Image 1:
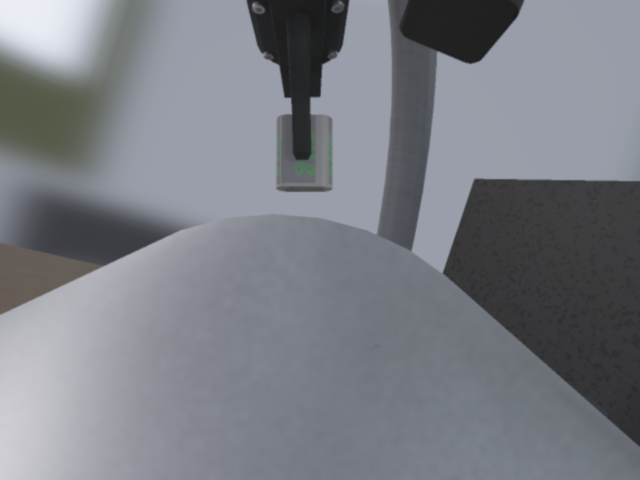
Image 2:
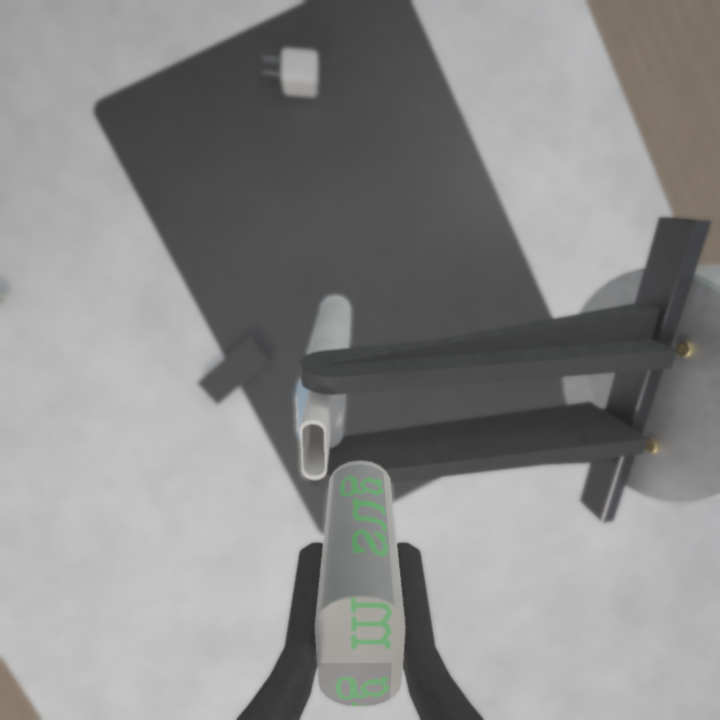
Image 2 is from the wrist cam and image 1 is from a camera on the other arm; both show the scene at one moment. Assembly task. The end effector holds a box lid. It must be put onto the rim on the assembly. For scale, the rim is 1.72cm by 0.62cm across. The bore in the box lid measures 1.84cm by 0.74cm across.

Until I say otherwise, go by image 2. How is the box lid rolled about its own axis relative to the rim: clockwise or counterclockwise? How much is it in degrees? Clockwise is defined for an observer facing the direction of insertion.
Counterclockwise, 1.3 degrees
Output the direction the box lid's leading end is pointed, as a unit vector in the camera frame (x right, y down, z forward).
[0.00, -0.39, 0.92]
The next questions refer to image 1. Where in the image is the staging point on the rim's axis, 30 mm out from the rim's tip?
[305, 170]
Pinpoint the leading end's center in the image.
[304, 189]
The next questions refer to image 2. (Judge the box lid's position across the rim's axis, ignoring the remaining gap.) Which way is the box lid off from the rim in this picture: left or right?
right
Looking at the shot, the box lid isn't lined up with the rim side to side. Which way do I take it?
Left
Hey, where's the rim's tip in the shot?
[313, 450]
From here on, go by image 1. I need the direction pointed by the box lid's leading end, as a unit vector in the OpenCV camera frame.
[0.00, 1.00, -0.06]
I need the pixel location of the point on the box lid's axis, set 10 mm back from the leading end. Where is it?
[304, 165]
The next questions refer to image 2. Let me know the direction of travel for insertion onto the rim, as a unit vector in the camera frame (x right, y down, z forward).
[0.00, -0.39, 0.92]
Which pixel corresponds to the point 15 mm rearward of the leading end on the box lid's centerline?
[359, 570]
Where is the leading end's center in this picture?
[359, 507]
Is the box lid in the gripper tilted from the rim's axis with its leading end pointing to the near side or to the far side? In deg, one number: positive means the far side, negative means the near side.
0.0
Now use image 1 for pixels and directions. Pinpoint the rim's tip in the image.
[304, 238]
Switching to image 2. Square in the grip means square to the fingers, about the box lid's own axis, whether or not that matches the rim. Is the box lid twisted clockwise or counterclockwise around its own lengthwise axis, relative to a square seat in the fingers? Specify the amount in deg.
0.0 degrees
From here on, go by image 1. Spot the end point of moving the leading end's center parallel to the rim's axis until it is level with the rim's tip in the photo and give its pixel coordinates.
[304, 236]
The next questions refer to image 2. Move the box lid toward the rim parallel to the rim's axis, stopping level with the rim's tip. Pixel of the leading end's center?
[359, 451]
